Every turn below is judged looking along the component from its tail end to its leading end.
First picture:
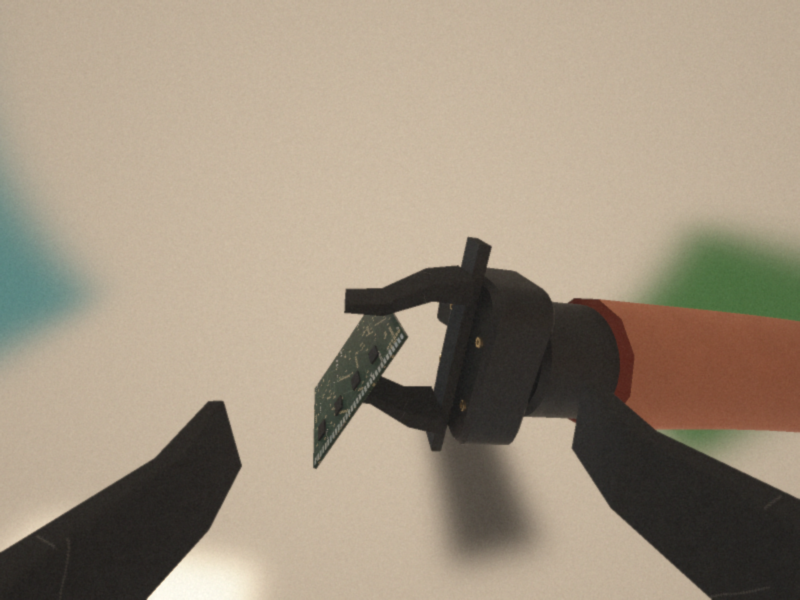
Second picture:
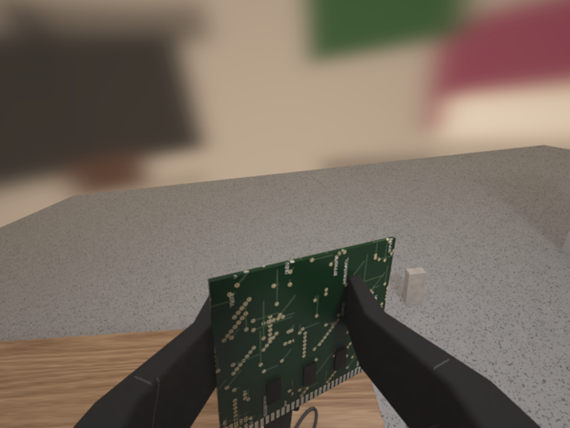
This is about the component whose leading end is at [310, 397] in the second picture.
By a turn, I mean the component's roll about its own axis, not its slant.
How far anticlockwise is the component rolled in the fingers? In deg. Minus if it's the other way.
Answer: +27

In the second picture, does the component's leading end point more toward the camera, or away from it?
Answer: Away
